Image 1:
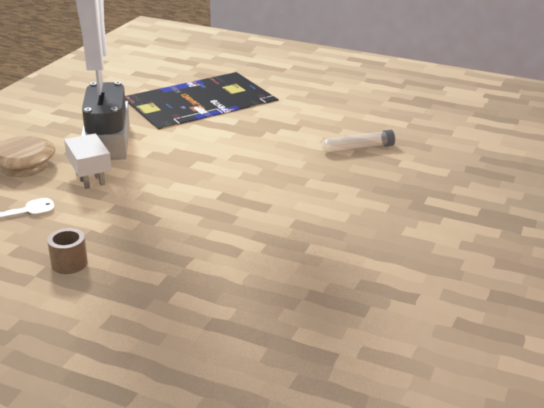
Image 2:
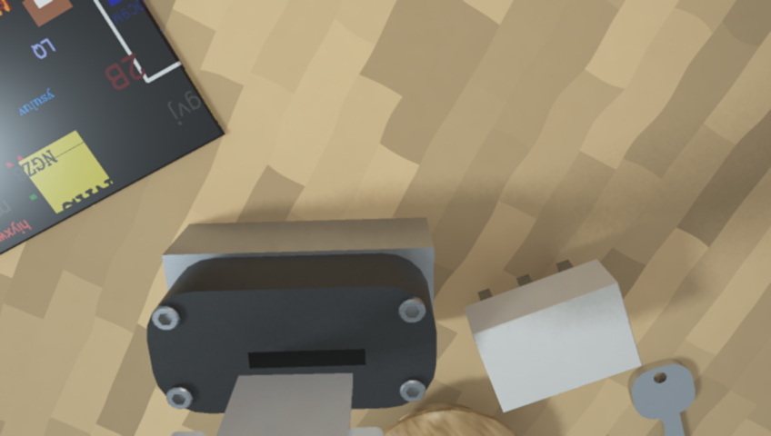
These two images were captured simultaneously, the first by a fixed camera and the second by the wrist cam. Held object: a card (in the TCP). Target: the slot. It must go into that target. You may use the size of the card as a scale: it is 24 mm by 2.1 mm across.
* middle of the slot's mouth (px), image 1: (101, 98)
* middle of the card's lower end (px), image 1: (100, 89)
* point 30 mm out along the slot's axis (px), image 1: (97, 63)
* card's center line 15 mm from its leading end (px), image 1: (98, 72)
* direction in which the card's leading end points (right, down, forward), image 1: [-0.02, 0.86, 0.52]
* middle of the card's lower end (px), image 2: (296, 378)
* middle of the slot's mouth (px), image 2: (307, 358)
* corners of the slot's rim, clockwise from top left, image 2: (247, 352), (365, 348), (365, 365), (249, 368)
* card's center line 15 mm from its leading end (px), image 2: (286, 424)
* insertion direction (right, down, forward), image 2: [-0.02, -0.34, 0.94]
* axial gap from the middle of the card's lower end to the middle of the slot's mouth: 7.4 mm
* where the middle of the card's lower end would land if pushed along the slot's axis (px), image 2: (300, 358)
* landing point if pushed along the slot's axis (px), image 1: (101, 98)
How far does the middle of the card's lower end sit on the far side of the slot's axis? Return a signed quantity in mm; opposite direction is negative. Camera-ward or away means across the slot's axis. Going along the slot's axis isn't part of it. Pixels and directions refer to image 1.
1.5
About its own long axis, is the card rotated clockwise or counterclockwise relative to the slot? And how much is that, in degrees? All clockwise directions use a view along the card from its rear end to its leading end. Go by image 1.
clockwise, 0.6°
